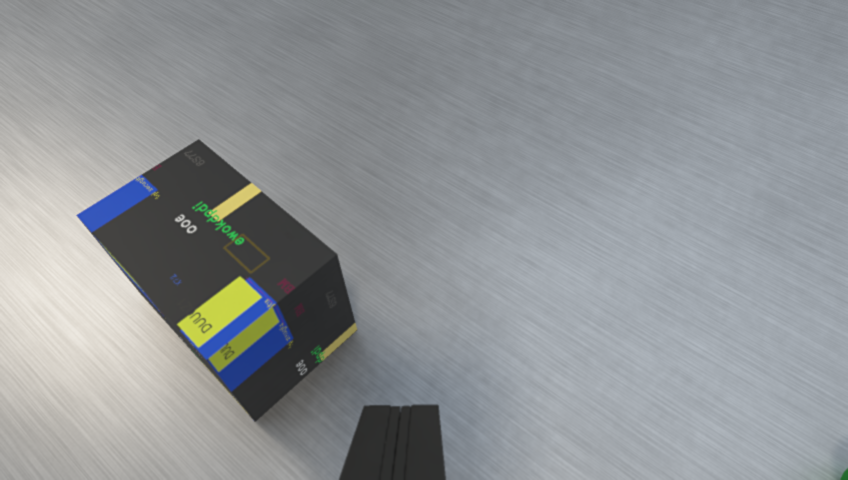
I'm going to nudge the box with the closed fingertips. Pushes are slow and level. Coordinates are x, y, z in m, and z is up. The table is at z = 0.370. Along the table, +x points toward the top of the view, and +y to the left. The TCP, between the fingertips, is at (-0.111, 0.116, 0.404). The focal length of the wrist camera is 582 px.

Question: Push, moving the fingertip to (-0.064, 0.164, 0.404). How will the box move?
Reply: It slides along with almost no turn.

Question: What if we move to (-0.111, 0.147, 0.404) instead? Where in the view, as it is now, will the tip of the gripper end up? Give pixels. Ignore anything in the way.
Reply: (276, 438)

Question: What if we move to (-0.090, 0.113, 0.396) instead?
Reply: (417, 370)
